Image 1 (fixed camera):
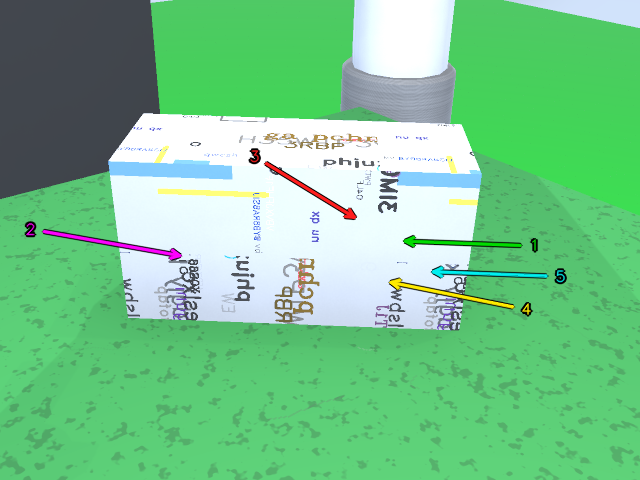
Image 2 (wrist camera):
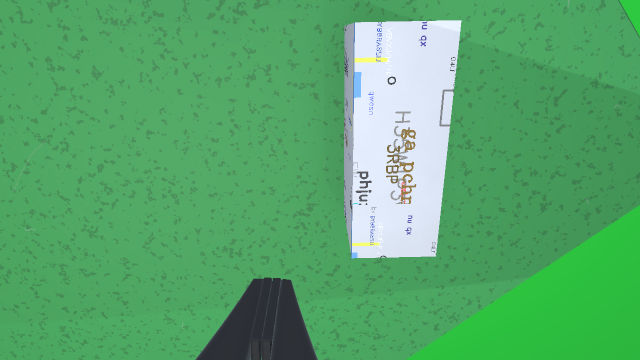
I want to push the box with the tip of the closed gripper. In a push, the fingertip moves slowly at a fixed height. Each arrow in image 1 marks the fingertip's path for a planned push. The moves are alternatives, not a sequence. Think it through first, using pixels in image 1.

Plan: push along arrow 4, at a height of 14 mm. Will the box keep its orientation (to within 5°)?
Center of mass: (297, 219)
Path: (512, 306) to (391, 282)
Looking along the push, its line passes 1 mm left of the center of mass.
That leaves almost no lever to turn it.
Answer: Yes.

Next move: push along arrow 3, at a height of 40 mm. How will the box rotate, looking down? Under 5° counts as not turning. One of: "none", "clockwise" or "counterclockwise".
Center of mass: (297, 219)
Path: (266, 163) to (354, 217)
Looking along the push, its line passes 14 mm left of the center of mass.
Pushing on the left turns it clockwise.
Answer: clockwise
